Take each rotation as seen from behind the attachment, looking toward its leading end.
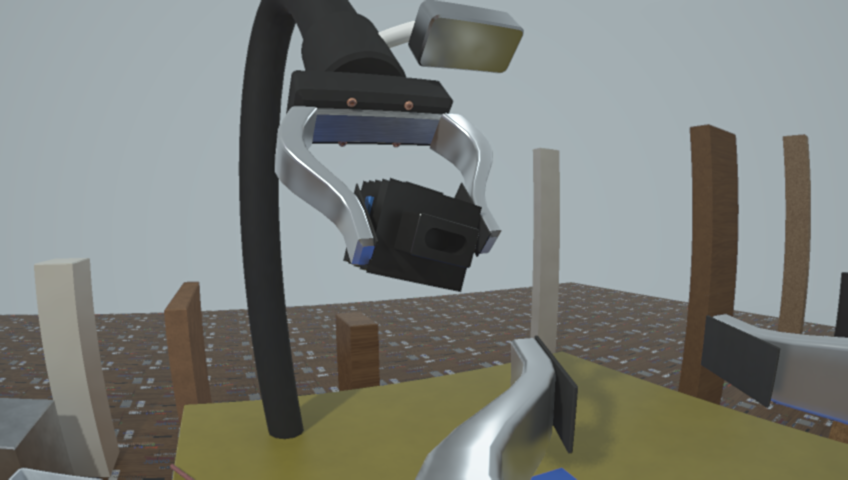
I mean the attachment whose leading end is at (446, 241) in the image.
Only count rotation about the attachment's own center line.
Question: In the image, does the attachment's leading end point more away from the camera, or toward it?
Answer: toward
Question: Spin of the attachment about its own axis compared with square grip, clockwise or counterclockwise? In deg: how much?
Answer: counterclockwise, 17 deg
